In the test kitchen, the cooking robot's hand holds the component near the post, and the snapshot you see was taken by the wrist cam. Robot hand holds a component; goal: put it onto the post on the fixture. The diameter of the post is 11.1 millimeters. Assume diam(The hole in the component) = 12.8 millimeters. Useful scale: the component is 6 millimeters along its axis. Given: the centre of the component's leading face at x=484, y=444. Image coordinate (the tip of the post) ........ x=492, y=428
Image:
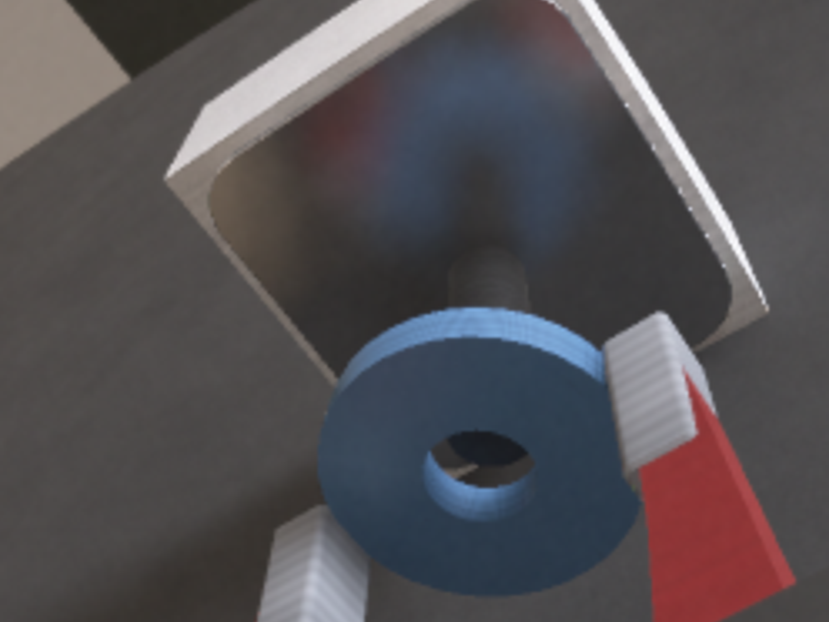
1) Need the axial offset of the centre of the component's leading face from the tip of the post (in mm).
3.0 mm
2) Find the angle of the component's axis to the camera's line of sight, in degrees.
37°
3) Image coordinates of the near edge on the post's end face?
x=491, y=387
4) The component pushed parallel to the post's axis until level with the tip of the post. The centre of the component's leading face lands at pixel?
x=484, y=430
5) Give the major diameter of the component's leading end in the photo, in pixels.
318 px
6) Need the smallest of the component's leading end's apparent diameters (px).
254 px
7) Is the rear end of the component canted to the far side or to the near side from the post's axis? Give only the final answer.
far side
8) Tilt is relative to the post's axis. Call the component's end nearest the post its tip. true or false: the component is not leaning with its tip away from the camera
true
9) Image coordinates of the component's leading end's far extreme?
x=487, y=562
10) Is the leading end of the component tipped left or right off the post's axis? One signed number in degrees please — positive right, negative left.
5
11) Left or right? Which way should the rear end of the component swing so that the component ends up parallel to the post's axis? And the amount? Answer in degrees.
right, 5°
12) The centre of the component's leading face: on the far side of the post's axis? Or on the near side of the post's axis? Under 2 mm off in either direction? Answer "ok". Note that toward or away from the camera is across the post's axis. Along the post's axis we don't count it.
ok
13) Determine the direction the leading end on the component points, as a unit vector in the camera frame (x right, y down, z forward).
[0.20, -0.59, 0.78]
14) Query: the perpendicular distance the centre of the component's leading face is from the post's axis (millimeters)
1.0 mm
